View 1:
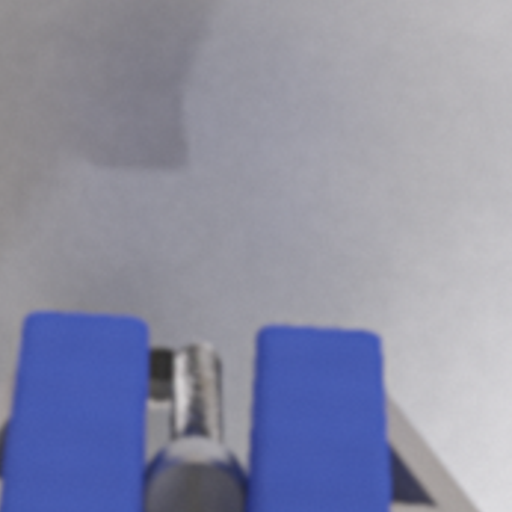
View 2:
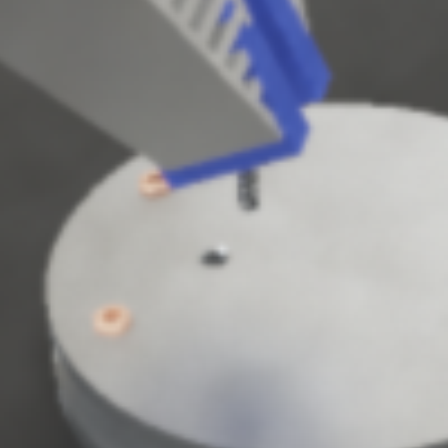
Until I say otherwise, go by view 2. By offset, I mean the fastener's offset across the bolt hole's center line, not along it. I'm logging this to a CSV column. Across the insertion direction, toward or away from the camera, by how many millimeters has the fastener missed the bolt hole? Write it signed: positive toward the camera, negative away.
4.1
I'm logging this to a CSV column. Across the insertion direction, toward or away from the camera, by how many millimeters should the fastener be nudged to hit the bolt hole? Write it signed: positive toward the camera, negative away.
-4.1
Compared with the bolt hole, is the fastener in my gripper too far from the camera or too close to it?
It's too close to the camera.
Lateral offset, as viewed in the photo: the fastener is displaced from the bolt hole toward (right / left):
Right
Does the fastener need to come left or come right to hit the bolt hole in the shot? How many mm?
Left, 5.3 mm
